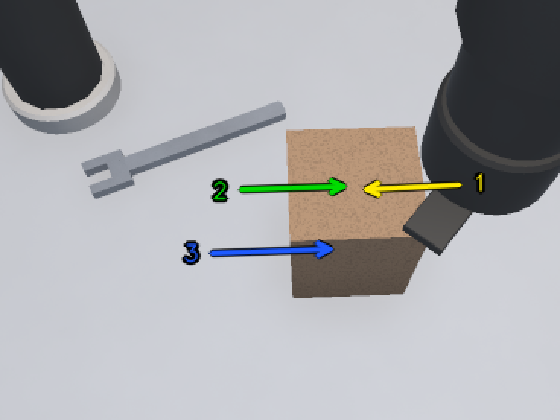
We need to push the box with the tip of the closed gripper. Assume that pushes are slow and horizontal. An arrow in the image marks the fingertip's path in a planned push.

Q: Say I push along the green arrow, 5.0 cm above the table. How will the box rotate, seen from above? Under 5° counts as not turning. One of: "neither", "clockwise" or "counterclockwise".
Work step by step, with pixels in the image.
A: The push goes from (241, 189) to (343, 186).
In the image, it goes mostly right.
The center of mass is at (349, 218).
The push's line passes above the center of mass.
Pushing right, above the center of mass, turns it clockwise.
Answer: clockwise
